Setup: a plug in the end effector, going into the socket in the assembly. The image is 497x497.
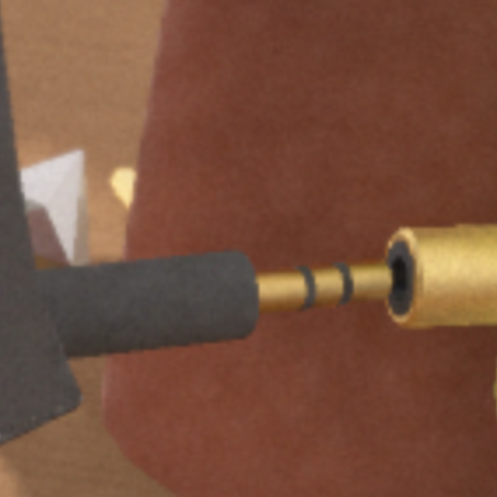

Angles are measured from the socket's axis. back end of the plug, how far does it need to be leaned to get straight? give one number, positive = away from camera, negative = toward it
+9°
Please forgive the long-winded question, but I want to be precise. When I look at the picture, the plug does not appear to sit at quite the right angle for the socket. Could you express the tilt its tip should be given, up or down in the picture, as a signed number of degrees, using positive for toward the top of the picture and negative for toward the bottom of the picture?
-3°
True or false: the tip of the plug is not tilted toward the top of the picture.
False
